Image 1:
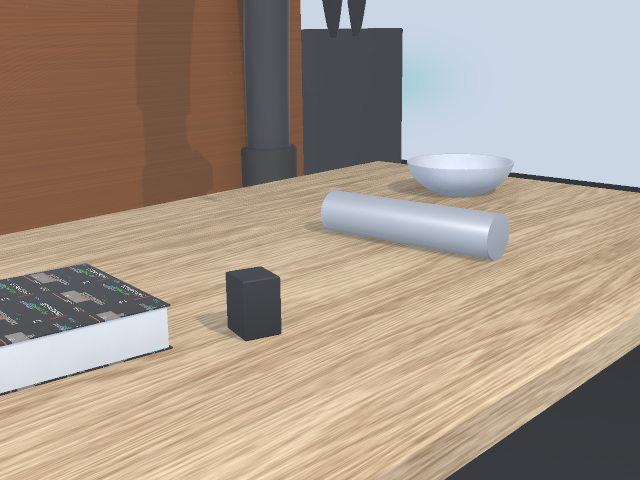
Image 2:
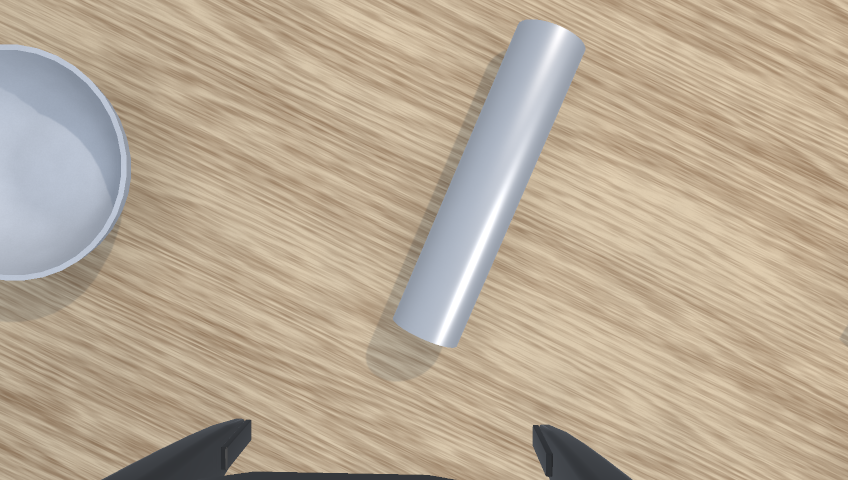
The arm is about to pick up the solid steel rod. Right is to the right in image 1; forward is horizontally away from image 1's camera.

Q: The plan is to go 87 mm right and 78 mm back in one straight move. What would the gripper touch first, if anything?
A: Nothing
